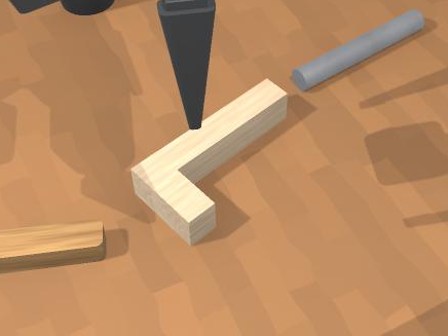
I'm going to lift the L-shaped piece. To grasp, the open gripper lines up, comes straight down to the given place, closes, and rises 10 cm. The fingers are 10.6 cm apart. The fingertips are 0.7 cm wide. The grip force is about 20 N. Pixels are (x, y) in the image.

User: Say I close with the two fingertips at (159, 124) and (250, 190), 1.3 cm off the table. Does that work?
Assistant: Yes.
